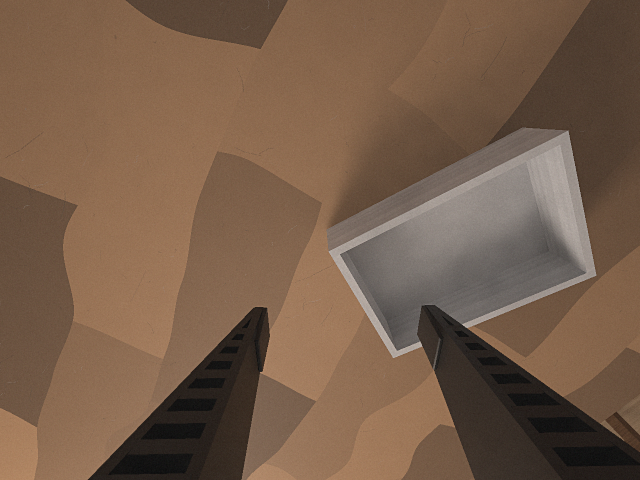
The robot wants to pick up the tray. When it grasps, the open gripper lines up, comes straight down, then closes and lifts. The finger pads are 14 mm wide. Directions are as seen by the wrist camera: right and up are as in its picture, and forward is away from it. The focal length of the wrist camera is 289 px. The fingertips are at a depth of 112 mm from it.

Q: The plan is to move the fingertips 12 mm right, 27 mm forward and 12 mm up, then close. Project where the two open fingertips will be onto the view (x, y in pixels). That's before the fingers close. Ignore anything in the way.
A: [304, 280] and [424, 278]

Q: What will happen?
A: The fingers miss it, and close on air.
